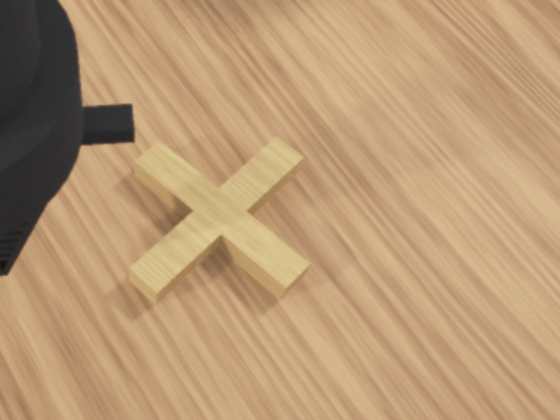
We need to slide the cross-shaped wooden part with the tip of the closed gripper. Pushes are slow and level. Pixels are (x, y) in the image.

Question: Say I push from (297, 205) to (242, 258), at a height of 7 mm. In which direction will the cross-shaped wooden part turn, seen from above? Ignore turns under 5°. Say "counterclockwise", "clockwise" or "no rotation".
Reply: clockwise
